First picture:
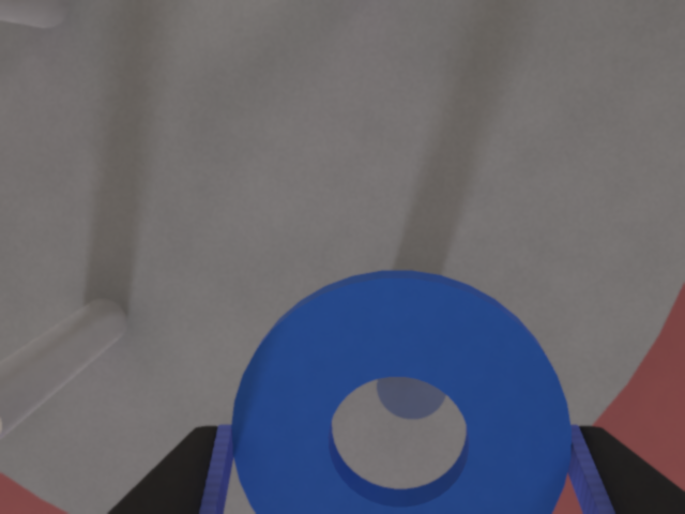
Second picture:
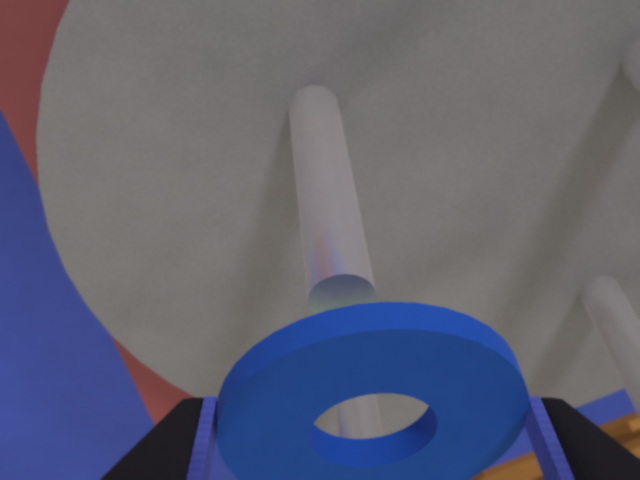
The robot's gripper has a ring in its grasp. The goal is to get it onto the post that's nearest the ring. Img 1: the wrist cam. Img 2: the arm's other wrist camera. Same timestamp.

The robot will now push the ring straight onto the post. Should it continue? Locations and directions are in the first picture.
Yes. It's lined up and straight, so push it straight on.
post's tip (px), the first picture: [411, 386]
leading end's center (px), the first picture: [398, 427]
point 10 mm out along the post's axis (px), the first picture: [412, 414]
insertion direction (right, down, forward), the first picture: [0.08, -0.21, 0.97]
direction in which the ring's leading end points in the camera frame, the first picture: [0.09, -0.21, 0.97]
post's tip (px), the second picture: [341, 298]
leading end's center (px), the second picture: [369, 403]
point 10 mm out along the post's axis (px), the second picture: [349, 350]
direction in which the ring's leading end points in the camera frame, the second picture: [-0.09, -0.67, 0.74]
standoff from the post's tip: 17.8 mm
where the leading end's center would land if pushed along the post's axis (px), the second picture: [353, 305]
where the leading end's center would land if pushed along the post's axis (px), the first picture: [400, 375]
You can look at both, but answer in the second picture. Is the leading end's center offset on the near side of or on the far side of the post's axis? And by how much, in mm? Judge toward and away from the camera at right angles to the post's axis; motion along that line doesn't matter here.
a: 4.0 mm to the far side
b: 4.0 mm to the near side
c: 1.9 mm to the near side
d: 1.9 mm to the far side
d
